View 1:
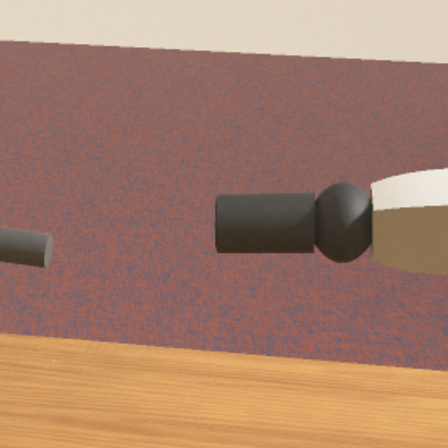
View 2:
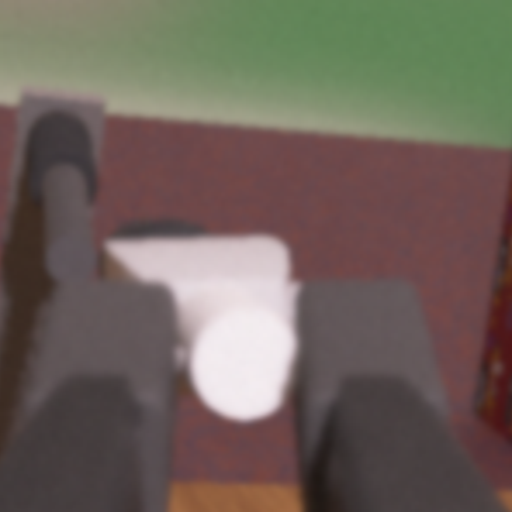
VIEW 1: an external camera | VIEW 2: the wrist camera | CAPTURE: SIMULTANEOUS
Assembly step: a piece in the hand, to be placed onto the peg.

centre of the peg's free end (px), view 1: (48, 250)
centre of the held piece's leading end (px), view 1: (216, 223)
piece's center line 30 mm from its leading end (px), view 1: (386, 221)
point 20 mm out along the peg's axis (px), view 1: (151, 264)
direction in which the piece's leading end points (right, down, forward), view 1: [-0.95, -0.01, 0.31]
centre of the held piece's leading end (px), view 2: (145, 265)
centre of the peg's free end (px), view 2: (71, 260)
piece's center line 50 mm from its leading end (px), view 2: (205, 324)
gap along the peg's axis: 31 mm
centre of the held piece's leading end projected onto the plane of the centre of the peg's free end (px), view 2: (130, 212)
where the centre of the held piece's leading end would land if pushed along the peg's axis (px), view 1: (59, 204)
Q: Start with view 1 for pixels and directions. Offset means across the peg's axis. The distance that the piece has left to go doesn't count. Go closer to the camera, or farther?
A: Closer.
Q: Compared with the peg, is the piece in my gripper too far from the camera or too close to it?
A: It's too far from the camera.
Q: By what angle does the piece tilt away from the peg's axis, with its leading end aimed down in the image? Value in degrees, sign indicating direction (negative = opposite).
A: 8
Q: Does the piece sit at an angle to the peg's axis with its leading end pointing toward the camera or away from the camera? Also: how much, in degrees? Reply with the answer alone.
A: away, 1 degree
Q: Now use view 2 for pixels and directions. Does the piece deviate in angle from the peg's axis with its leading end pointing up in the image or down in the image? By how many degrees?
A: down, 7 degrees
